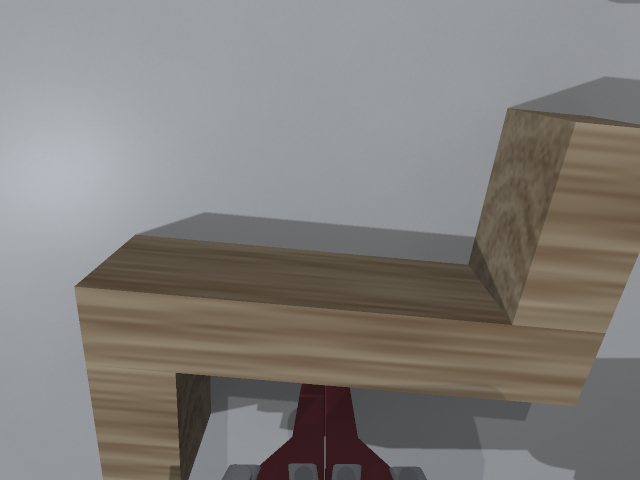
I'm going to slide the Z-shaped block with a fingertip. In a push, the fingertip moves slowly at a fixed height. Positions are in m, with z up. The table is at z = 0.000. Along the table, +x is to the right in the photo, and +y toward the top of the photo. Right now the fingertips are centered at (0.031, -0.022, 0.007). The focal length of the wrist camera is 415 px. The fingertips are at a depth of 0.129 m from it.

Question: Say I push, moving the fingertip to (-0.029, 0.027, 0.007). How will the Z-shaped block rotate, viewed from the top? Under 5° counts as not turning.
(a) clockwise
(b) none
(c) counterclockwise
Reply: a

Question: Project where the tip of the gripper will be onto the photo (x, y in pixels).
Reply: (101, 246)

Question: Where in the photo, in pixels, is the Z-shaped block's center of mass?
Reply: (336, 313)

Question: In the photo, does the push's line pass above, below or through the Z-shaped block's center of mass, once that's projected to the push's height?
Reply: Below it

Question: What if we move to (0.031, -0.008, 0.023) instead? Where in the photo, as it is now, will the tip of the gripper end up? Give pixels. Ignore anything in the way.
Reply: (325, 391)

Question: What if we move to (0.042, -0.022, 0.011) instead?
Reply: (360, 397)
